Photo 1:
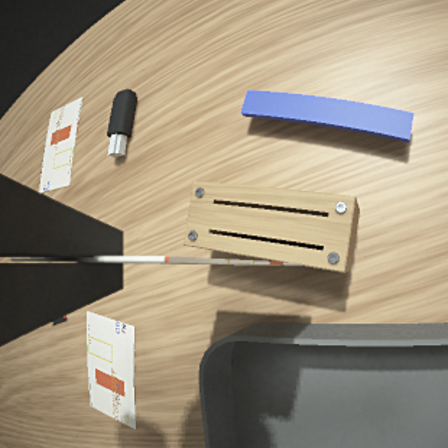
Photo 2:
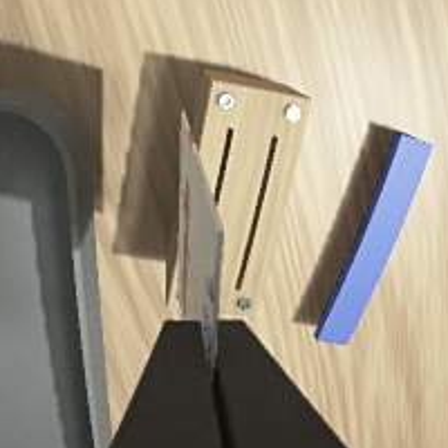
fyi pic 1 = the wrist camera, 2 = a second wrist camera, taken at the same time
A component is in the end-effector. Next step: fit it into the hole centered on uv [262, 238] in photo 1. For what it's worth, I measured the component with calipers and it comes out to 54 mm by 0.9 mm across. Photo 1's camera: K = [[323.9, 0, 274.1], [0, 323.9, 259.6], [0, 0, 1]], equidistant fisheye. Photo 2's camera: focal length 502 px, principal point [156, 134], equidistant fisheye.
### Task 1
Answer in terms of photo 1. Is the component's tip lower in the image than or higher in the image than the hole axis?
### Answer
Lower

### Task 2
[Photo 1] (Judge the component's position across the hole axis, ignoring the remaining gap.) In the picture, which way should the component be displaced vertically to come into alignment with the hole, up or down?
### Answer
Up

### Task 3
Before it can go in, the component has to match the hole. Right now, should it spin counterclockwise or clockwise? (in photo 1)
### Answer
clockwise

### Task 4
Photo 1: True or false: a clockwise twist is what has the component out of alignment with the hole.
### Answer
False

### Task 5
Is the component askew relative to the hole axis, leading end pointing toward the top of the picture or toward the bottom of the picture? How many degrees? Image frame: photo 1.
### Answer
Down, 1.1 degrees

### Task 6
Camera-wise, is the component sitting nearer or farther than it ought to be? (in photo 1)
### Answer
farther

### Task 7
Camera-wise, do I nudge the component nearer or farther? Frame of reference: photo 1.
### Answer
nearer
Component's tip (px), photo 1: [239, 263]
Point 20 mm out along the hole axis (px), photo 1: [244, 235]
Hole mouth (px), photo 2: [213, 211]
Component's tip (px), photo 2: [180, 200]
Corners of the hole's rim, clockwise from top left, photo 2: [227, 129], [234, 130], [199, 284], [194, 283]
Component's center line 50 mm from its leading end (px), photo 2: [192, 282]
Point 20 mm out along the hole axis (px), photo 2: [219, 236]
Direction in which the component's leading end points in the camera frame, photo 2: [0.00, -0.21, 0.98]
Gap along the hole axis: 0.009 m
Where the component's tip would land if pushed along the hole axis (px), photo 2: [180, 190]
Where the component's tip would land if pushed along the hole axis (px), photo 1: [247, 263]

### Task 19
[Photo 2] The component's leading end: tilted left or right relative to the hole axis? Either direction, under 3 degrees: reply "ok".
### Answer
ok
